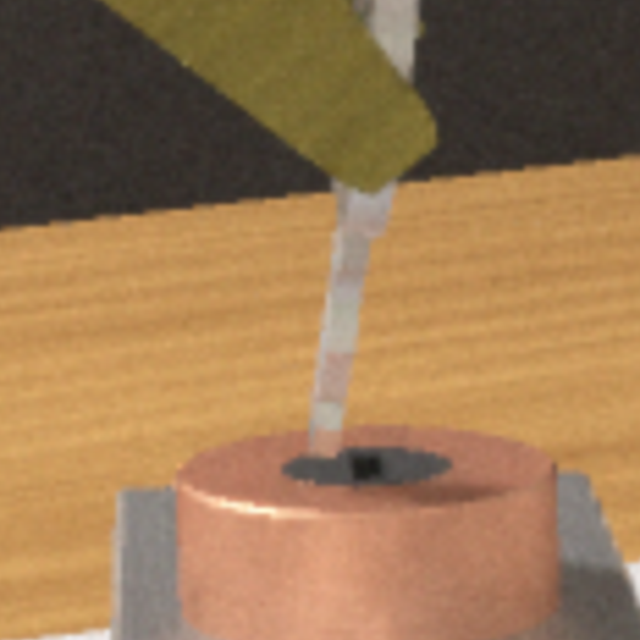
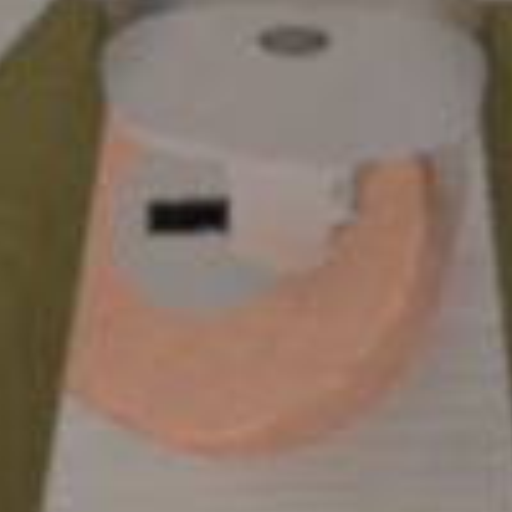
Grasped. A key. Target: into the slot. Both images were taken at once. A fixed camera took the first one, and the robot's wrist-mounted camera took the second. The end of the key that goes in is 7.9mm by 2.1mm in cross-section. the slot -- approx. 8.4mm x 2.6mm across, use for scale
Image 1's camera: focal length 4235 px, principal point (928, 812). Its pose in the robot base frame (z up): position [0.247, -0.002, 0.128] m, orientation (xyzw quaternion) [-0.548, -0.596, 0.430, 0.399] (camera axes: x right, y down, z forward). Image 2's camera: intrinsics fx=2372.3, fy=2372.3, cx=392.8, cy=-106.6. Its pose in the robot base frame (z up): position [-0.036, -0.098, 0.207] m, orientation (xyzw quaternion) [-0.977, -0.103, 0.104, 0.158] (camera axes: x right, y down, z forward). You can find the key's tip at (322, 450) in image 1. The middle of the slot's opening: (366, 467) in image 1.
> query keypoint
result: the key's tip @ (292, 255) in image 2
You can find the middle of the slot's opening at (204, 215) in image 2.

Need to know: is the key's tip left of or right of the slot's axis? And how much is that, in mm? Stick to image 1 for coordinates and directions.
Left, 3 mm
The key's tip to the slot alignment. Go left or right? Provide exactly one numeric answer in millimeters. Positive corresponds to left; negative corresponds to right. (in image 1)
-3
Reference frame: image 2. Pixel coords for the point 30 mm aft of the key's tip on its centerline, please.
(294, 71)
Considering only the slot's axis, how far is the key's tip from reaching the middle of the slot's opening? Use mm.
3 mm
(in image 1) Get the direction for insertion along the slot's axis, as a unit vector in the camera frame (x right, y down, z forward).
[0.00, 0.95, 0.31]
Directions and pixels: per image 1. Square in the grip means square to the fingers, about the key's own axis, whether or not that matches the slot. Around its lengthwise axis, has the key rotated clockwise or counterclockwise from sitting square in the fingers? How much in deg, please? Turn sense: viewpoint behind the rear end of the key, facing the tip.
0°
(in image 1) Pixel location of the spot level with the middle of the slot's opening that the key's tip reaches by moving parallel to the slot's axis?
(324, 489)
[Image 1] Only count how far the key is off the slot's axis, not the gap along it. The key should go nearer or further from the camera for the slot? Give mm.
Further, 7 mm.
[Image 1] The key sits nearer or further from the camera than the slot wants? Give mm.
Nearer, 7 mm.
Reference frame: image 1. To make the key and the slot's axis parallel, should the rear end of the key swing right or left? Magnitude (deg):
Left, 10°
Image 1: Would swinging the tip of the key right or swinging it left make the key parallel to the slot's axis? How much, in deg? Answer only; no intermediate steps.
Right, 10°
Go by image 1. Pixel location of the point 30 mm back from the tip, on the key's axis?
(373, 94)
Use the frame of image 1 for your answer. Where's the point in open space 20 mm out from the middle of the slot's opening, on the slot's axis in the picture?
(357, 222)
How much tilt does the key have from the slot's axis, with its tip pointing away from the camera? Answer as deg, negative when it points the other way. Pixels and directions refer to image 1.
12
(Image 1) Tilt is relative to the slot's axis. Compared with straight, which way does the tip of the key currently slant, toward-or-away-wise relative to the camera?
Away from the camera
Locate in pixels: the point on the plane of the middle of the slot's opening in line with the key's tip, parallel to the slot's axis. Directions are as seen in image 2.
(302, 263)
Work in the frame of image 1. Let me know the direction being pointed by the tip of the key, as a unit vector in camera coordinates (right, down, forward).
[-0.20, 0.86, 0.47]
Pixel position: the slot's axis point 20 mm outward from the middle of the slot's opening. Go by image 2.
(126, 150)
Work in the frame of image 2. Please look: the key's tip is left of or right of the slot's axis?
Right
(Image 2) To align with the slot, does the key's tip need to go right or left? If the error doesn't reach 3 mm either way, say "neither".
Left
